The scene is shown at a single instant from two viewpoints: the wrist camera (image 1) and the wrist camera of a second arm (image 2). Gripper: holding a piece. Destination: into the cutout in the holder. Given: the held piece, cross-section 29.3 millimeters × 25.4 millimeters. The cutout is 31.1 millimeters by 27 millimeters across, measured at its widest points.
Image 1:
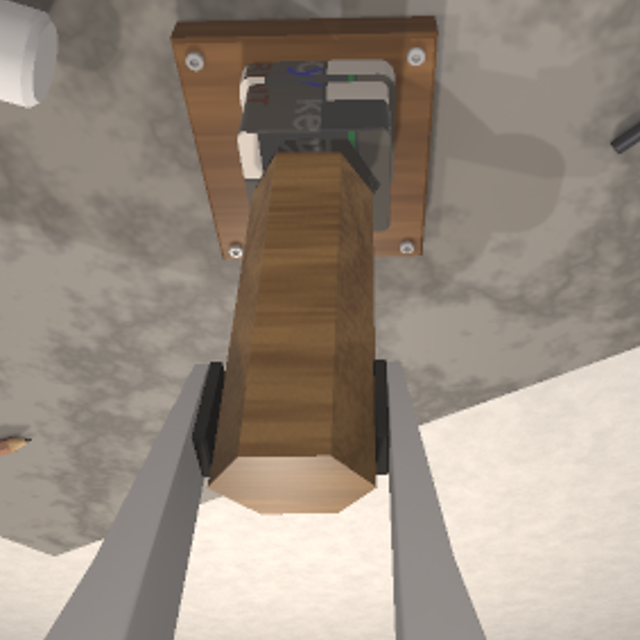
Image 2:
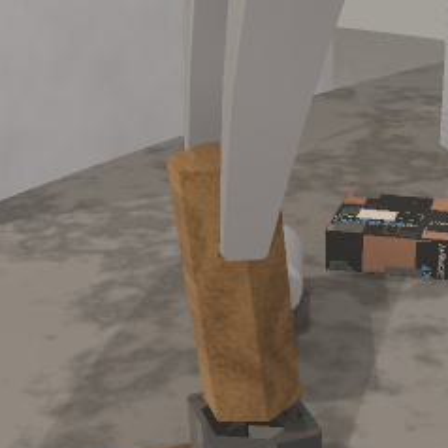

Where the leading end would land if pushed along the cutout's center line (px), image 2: (253, 410)

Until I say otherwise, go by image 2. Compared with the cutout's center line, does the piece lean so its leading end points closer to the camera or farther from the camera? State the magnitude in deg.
0°

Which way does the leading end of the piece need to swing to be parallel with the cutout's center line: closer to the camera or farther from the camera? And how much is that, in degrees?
0°
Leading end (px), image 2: (252, 398)
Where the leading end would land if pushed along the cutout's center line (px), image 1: (313, 183)
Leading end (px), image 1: (312, 194)

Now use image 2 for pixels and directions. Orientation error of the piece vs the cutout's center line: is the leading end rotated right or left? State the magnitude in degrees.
Right, 5°

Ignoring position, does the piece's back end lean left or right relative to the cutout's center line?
Left
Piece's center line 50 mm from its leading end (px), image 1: (300, 370)
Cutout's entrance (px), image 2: (252, 412)
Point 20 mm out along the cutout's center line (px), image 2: (249, 351)
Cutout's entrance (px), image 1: (318, 186)

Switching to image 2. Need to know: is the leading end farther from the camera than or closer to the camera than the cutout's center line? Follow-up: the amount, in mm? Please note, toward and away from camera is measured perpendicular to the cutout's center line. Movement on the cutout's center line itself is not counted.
Farther, 1 mm

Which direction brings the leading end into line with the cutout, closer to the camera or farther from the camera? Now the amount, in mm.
Closer, 1 mm
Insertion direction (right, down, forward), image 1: [-0.01, -0.73, 0.68]
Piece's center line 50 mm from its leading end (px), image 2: (230, 238)
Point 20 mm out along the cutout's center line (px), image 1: (315, 240)

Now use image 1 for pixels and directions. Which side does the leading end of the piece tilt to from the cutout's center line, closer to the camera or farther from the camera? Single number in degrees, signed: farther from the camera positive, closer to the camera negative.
-5
